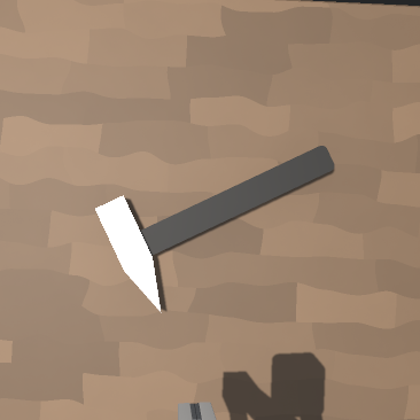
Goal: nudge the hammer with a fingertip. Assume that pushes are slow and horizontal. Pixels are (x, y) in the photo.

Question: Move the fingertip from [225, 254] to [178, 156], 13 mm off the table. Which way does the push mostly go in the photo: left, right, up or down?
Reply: up

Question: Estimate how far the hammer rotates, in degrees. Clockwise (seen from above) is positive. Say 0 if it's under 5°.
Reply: -52
